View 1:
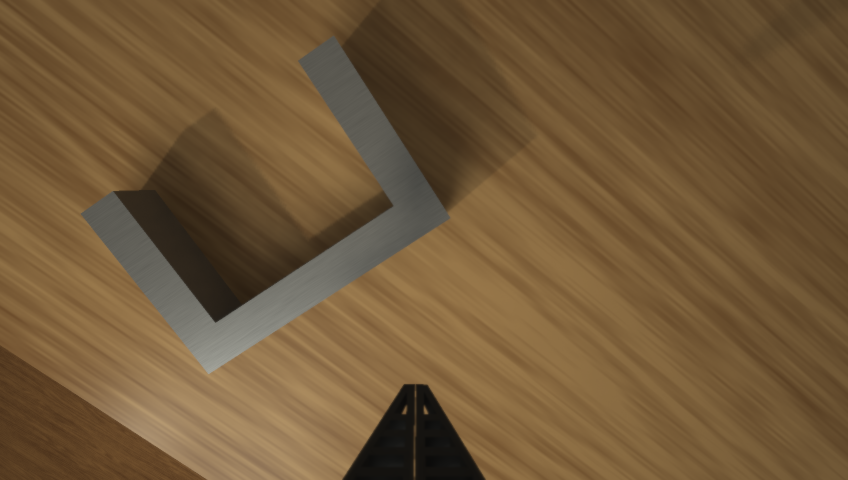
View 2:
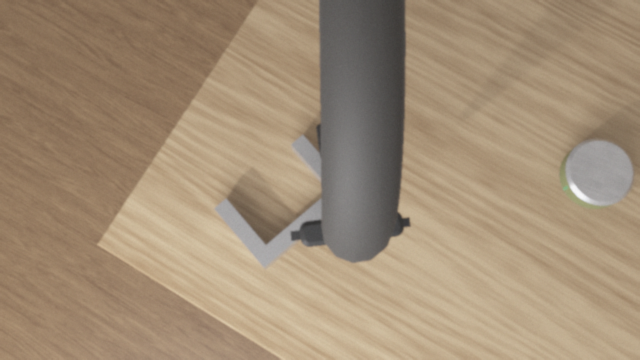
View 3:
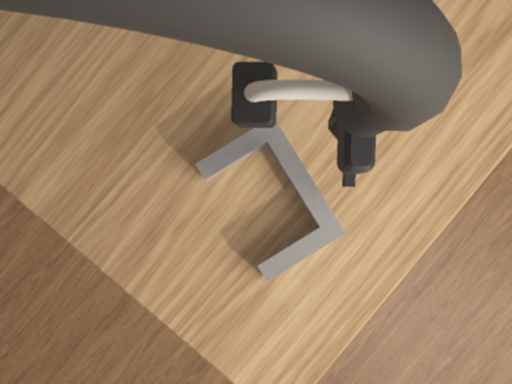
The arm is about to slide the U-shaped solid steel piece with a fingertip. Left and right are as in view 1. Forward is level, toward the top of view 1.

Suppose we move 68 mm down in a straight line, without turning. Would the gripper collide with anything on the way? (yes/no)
no
